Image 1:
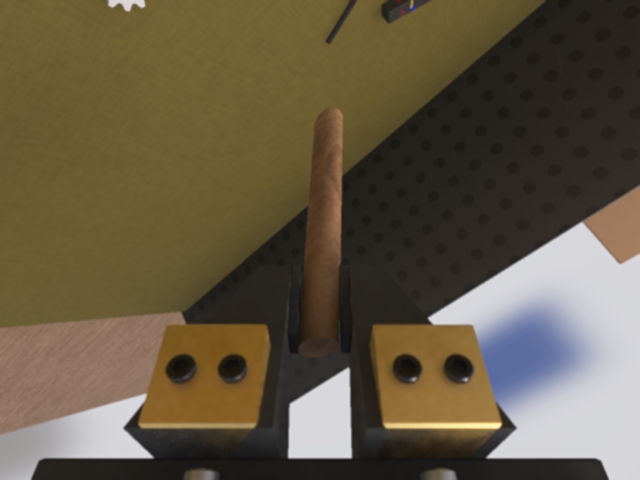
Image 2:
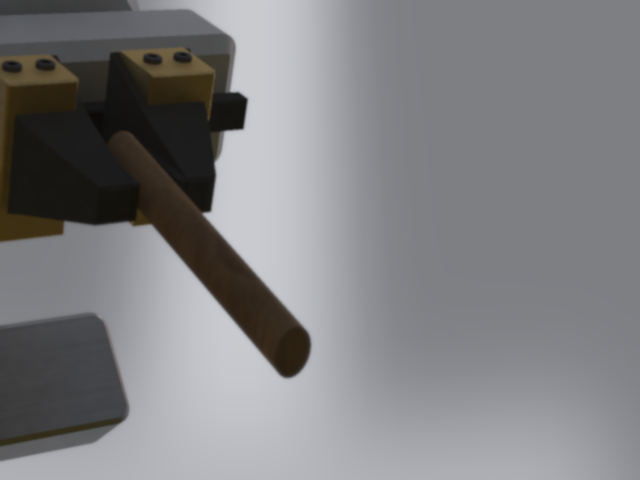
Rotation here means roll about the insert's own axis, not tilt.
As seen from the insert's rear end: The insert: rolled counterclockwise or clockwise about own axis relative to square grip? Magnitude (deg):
17° clockwise
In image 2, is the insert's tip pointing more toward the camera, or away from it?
toward
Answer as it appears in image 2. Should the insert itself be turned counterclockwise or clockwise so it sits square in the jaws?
clockwise
